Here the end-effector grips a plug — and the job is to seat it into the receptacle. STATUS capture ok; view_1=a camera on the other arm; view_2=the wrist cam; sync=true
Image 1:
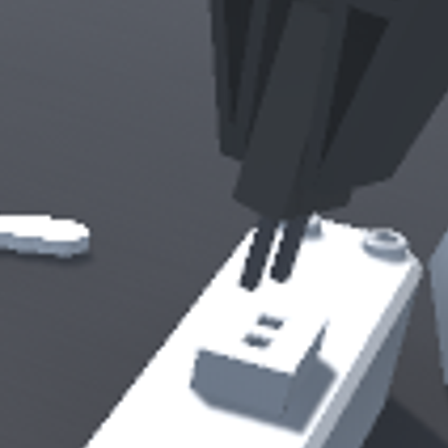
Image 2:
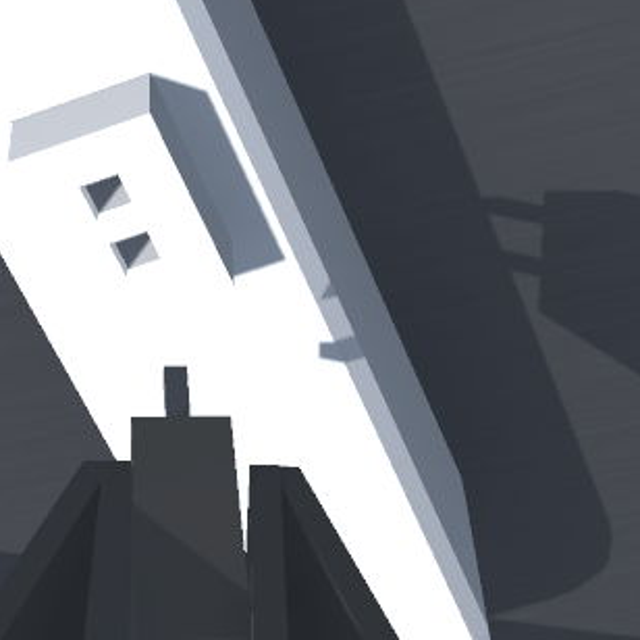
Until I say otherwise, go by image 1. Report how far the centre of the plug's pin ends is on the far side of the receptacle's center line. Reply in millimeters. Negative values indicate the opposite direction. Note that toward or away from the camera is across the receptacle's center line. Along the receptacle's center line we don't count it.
-8.5
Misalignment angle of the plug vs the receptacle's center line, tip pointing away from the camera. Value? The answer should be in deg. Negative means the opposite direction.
-4
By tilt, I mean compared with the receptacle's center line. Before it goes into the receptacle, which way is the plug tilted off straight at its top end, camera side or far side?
Far side
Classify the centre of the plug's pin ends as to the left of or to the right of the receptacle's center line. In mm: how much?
Left, 1.3 mm
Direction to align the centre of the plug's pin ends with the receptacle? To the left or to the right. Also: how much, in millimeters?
Right, 1.3 mm
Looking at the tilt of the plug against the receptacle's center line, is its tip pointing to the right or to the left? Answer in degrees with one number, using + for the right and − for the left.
-4
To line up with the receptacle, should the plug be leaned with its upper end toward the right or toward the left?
Its upper end should be leaned toward the left.
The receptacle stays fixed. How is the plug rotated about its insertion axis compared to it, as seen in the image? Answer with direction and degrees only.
clockwise 23 degrees
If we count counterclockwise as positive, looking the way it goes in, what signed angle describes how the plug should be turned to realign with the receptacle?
23°
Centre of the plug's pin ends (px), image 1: (263, 283)
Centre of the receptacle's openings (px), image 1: (264, 331)
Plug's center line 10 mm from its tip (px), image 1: (293, 192)
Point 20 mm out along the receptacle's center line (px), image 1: (306, 158)
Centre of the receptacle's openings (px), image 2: (123, 225)
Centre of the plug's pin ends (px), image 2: (174, 407)
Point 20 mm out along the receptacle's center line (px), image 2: (118, 421)
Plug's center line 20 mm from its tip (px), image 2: (186, 608)
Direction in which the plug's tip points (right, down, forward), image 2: [-0.05, -0.46, 0.89]
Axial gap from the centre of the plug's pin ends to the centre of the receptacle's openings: 9.6 mm
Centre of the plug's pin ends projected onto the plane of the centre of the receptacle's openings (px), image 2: (173, 317)
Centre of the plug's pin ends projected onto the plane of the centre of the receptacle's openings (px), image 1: (243, 364)
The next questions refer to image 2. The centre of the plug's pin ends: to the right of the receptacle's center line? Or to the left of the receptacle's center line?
Right
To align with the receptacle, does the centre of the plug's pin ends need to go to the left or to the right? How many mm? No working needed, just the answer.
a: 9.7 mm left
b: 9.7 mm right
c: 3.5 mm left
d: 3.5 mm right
c
